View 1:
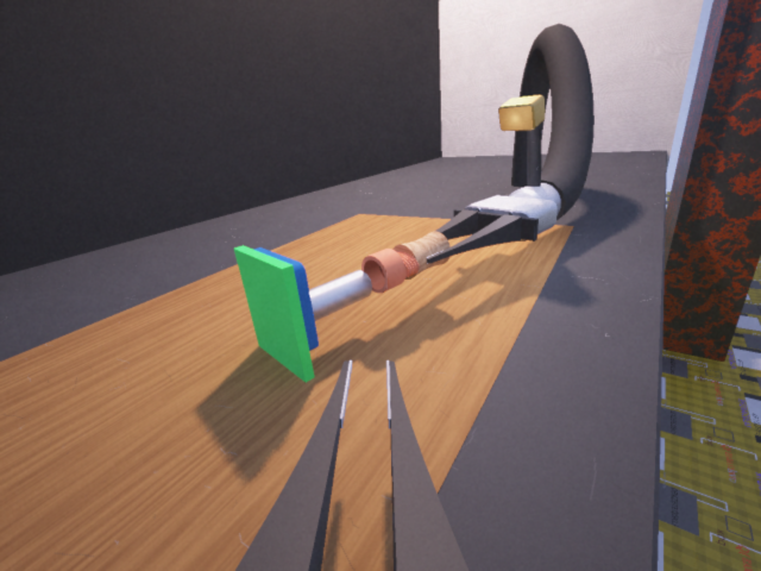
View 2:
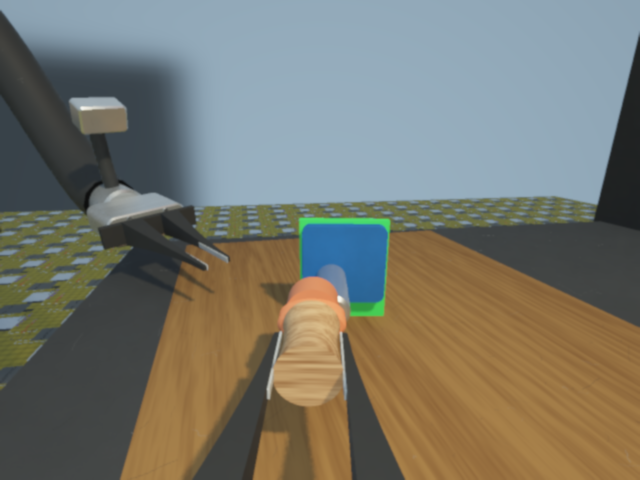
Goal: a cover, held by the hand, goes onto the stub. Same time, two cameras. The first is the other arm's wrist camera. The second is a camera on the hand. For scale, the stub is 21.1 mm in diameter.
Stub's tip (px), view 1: (364, 282)
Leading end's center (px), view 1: (374, 274)
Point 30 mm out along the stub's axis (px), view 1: (393, 270)
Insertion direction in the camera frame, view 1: [-0.73, 0.33, -0.60]
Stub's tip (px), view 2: (332, 313)
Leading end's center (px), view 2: (313, 299)
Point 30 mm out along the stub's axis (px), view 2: (333, 341)
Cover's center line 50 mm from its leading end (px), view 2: (310, 348)
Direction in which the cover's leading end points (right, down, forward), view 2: [0.01, -0.32, 0.95]
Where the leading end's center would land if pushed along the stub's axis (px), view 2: (313, 299)
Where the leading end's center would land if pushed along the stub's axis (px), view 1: (373, 275)

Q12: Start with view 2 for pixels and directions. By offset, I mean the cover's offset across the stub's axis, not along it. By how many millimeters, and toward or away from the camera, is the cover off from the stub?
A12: 8.9 mm toward the camera.

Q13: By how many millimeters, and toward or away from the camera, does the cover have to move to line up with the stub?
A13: 8.9 mm away from the camera.

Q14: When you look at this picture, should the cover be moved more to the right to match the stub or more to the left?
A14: right

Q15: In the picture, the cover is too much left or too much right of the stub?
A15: Too much left

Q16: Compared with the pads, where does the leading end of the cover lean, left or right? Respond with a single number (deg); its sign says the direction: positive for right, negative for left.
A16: 0

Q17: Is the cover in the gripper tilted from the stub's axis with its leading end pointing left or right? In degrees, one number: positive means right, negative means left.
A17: 0

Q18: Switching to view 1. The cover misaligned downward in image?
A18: No

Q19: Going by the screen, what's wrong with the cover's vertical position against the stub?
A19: It's high
